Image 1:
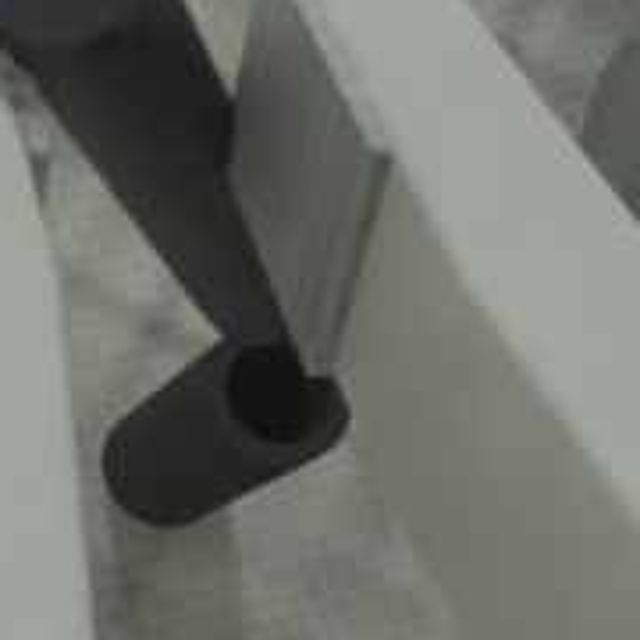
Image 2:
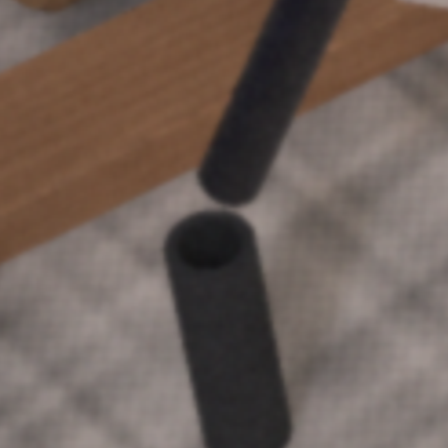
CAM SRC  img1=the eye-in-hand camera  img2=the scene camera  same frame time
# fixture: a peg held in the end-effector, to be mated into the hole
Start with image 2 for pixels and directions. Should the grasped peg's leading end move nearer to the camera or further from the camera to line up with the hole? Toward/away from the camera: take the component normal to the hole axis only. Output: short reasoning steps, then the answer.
Image 2: tip at [228, 181], hole at [209, 244]
Image 1: tip at [256, 291], hole at [278, 391]
Let g be the gap along the axis, d the offset away from image 2's camera, and s the offset to the right in image 2
s ≈ 3.8 mm
In image 2 it looks 6.9 mm out along the axis: 0.68 g + 0.74 d = 6.9
In image 1 it looks -6.5 mm across the axis (down is positive): 1.0 d - 0.04 s = -6.5
Solving: g = 17.1 mm, d = -6.3 mm
So: Further

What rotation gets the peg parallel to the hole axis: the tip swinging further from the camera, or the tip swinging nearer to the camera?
Nearer

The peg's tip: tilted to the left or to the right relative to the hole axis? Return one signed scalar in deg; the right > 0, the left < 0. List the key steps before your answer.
Tip at [228, 181]
30 mm back along its center line: [294, 38]
If it were straight, that would be at [194, 8]
The difference has a component of 91.7 px to the right
At about 8.57 px/mm, that's 91.7 / 8.57 = 10.7 mm
Its tail end leans asin(10.7 / 30) = 21° that way, so its tip points to the left
So: -21
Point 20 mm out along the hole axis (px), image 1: [368, 333]
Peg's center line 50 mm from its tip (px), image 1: [121, 66]
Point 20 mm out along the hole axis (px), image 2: [187, 134]
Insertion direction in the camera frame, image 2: [0.08, 0.77, 0.63]
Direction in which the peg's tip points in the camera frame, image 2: [-0.31, 0.66, 0.68]
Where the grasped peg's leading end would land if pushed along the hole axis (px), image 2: [246, 275]
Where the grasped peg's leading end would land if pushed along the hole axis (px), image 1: [192, 344]

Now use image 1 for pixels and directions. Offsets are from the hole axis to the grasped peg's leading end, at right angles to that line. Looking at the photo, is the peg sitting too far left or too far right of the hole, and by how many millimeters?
Too far left, 6.4 mm

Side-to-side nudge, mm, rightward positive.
6.4 mm
